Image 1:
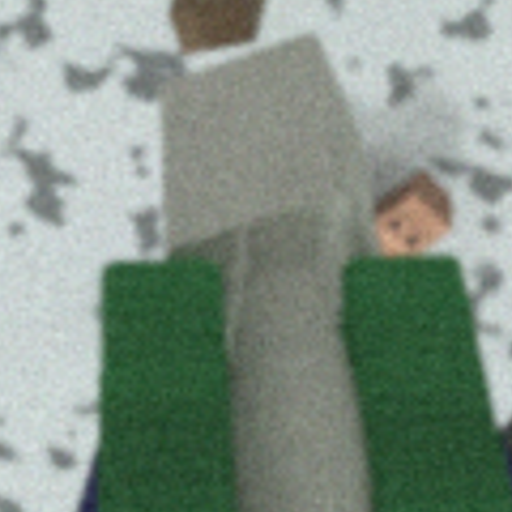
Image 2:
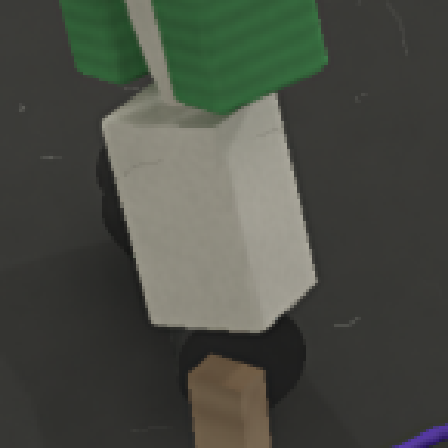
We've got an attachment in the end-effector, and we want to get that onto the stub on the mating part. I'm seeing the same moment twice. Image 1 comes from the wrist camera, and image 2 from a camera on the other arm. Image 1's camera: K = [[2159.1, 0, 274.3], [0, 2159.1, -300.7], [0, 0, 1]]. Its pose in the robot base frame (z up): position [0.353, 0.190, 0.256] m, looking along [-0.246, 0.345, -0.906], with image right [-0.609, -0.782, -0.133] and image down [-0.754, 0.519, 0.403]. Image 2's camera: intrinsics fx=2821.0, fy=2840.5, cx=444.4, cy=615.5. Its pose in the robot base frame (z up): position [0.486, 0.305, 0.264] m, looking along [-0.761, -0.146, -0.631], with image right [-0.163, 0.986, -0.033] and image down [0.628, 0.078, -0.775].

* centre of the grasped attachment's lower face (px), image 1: (261, 110)
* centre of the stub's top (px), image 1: (211, 28)
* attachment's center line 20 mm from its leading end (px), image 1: (281, 311)
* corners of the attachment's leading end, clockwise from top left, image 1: (156, 82), (315, 26), (363, 138), (208, 192)
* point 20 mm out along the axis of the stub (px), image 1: (156, 216)
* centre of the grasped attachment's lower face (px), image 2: (234, 304)
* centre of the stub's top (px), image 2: (225, 372)
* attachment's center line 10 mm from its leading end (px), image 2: (208, 190)
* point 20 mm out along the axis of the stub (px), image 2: (204, 151)
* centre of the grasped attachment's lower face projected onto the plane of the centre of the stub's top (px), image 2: (237, 333)
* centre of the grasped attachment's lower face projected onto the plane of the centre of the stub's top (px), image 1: (266, 86)
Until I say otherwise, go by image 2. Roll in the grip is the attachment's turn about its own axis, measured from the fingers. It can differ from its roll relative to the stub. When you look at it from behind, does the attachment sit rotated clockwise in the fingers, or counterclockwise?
counterclockwise
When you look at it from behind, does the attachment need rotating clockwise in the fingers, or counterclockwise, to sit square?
clockwise
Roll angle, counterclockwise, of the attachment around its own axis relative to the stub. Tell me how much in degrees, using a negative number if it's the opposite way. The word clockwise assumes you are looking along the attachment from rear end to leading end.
4
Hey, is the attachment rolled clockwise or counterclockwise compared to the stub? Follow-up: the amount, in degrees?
counterclockwise, 4 degrees
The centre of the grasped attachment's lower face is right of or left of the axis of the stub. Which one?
right
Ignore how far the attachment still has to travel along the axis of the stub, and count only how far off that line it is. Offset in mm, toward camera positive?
-5 mm
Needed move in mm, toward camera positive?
5 mm
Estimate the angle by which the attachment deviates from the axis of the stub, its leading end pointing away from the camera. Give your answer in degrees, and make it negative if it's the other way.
-9
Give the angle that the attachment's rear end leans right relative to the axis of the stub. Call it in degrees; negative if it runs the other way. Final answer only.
-7
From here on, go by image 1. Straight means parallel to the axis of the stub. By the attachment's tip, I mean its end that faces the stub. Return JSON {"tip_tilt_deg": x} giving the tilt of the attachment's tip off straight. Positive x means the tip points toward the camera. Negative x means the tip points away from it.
{"tip_tilt_deg": -3}
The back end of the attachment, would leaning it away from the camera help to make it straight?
Yes
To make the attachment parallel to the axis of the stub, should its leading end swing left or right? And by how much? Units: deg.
right, 11 degrees
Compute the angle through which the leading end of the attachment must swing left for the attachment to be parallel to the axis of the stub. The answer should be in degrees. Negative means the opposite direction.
-11
